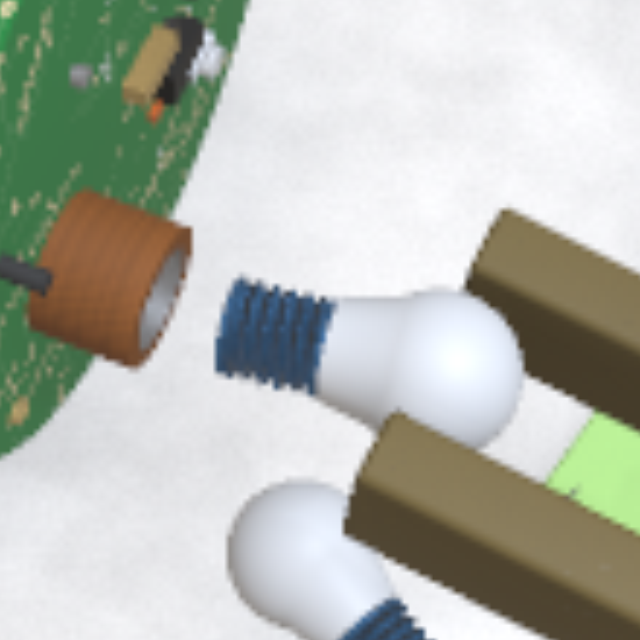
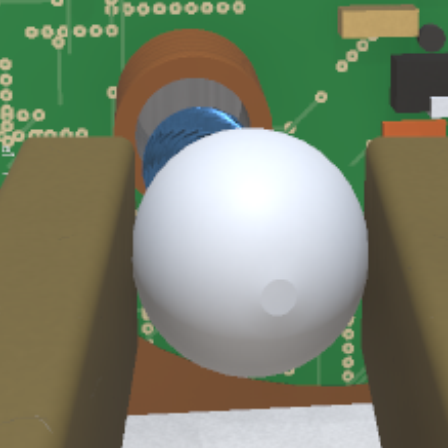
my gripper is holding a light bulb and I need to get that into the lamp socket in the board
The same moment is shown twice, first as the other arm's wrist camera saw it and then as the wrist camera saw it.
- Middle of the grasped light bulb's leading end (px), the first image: x=228, y=324
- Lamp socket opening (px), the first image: x=161, y=298
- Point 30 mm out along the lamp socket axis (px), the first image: x=369, y=380
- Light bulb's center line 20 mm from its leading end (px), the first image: x=373, y=359
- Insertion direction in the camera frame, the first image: [-0.91, -0.36, 0.22]
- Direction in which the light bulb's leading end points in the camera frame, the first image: [-0.95, -0.23, 0.23]
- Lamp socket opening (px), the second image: x=193, y=134
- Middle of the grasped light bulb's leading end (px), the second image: x=197, y=160
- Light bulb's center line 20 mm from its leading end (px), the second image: x=231, y=217
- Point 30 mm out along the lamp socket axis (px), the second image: x=207, y=231
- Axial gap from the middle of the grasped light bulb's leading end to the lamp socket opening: 10 mm
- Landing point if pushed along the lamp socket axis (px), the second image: x=193, y=134
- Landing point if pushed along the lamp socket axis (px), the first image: x=161, y=298
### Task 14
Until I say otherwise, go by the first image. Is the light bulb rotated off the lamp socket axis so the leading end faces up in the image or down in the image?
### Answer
Down
